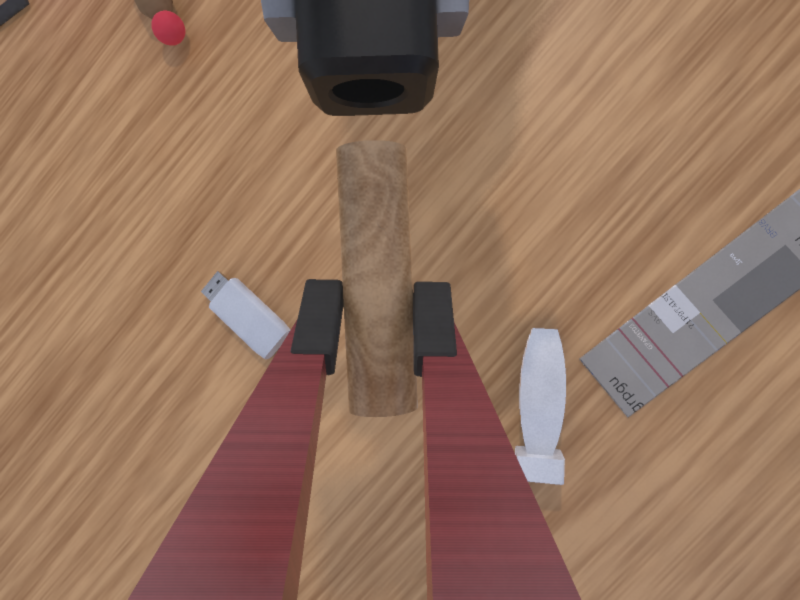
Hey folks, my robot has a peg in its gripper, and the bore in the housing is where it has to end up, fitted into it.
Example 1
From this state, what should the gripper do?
It's lined up and straight, so slide it straight in.
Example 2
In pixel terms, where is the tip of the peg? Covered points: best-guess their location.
(371, 150)
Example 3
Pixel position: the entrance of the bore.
(368, 94)
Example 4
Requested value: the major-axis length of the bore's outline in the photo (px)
72
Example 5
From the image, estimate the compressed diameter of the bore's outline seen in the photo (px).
26
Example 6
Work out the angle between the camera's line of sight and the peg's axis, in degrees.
76
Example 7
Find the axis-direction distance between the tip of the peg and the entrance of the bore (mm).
12.0
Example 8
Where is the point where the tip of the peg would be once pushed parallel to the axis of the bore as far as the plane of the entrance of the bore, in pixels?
(368, 94)
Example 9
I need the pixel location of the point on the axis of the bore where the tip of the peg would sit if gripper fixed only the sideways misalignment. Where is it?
(371, 150)
